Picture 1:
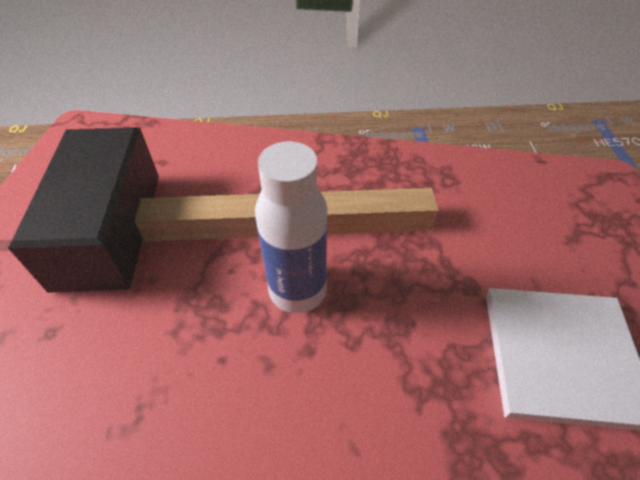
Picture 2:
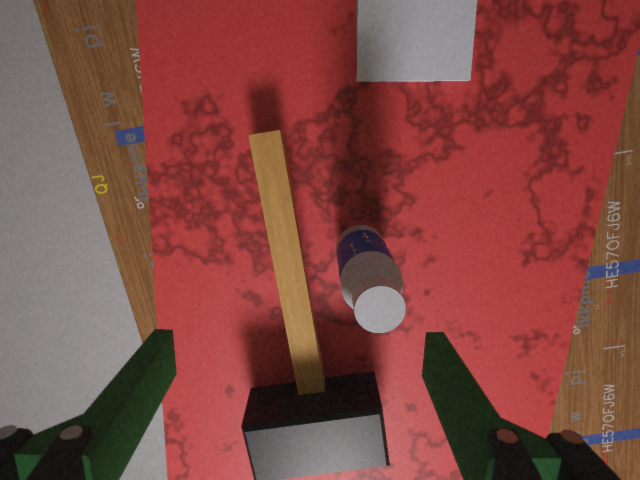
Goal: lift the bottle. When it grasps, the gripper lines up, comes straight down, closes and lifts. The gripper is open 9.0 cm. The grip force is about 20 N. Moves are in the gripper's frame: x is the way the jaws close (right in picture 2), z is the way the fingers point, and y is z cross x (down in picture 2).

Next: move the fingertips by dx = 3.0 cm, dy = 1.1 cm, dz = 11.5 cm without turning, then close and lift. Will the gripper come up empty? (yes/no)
no

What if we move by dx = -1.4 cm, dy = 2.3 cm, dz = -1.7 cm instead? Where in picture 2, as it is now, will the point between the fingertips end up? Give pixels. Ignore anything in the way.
[257, 440]

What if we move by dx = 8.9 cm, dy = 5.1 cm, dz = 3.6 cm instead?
[489, 409]

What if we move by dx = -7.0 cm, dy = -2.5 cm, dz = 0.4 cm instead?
[102, 284]

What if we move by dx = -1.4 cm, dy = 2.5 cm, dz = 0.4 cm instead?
[262, 405]

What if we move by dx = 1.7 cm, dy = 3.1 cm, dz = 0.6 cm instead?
[344, 414]

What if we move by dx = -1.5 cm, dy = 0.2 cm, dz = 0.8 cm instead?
[261, 347]

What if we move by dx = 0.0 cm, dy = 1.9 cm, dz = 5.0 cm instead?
[304, 332]
